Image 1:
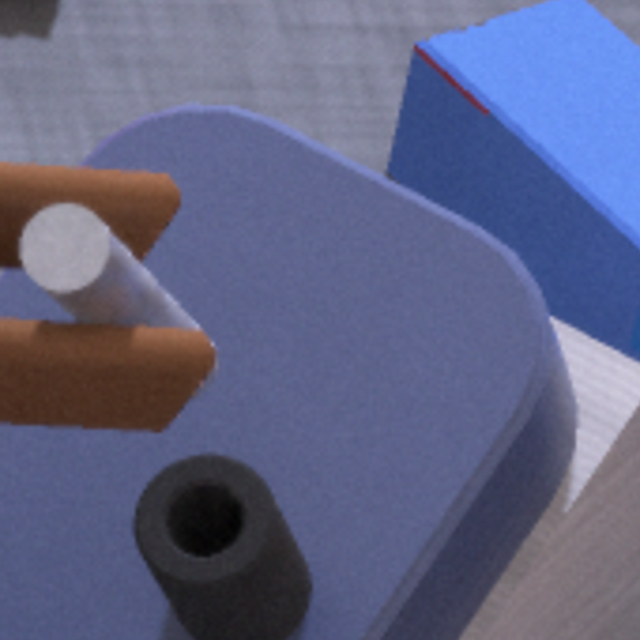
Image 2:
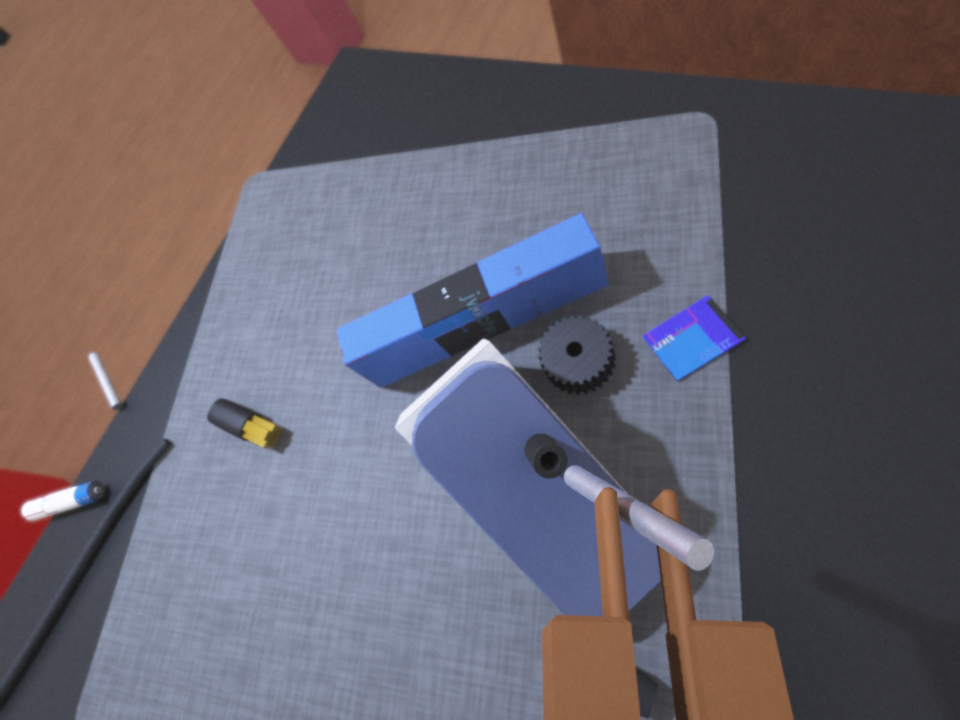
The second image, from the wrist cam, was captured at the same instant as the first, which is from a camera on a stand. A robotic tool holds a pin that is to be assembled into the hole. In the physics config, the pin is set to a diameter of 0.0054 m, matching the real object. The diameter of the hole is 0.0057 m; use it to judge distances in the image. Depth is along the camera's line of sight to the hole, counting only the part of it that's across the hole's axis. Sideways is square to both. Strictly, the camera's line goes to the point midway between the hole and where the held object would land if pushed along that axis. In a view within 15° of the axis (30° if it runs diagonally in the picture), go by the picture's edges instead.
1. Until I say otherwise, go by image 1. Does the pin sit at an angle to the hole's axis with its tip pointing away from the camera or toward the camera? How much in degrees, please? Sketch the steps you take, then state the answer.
If it were straight, the pin would be seen about 25° from end-on
It's seen about 12° from end-on
Its rear end leans 25 - 12 = 13° toward the camera, so its tip points away from the camera
Answer: away, 13°
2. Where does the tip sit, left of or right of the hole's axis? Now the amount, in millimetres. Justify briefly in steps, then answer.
Tip at (178, 362), hole at (203, 519)
Gap along the axis ≈ 28.4 mm
Pushed straight in, it lands at (252, 507)
Its miss has a component of 49.0 px right
Scale that way ≈ 13.65 px/mm
Offset = 49.0 / 13.65 = 3.6 mm
Answer: right, 3.6 mm
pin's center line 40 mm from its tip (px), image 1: (80, 263)
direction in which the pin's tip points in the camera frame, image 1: [0.29, 0.18, 0.94]
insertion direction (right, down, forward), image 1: [0.32, 0.40, 0.86]
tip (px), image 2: (574, 476)
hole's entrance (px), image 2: (550, 461)
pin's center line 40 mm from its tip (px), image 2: (678, 541)
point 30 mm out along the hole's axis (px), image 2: (574, 493)
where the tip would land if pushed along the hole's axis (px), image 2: (550, 449)
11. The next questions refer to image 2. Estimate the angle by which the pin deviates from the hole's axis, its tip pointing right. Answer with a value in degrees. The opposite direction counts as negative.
-13
